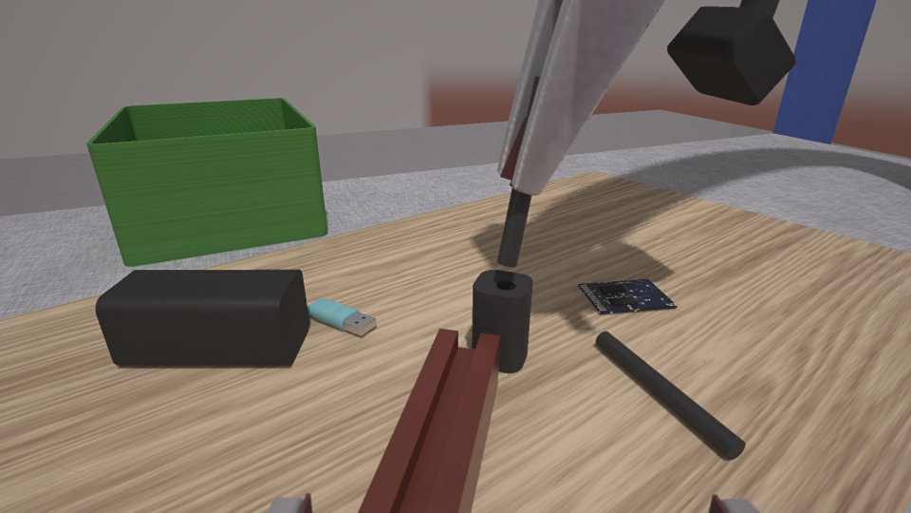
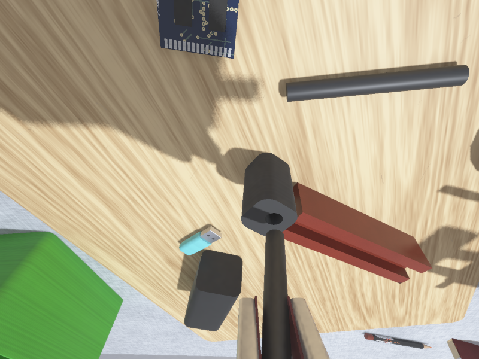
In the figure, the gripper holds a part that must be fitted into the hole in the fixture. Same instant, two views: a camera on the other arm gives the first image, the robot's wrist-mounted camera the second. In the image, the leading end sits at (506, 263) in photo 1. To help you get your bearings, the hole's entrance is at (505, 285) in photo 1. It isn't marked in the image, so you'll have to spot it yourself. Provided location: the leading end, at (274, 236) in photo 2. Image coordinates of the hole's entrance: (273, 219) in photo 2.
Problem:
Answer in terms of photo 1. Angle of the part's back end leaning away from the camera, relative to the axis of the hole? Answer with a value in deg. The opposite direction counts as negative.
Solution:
7
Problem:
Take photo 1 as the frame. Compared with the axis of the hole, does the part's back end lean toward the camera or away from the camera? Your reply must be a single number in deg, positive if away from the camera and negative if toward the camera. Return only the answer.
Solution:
7
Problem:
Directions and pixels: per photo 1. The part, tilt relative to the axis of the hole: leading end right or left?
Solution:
left
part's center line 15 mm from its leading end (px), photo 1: (513, 230)
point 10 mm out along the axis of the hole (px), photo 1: (506, 264)
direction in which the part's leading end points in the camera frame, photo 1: [-0.16, 0.93, 0.32]
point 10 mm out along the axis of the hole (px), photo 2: (274, 235)
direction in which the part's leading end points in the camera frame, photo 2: [0.10, -0.49, 0.87]
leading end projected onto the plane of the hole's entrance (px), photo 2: (273, 219)
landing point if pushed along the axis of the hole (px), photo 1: (505, 285)
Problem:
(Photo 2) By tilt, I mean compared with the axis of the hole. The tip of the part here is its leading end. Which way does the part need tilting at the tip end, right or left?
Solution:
Left
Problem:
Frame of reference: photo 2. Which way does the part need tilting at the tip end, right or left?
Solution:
Left
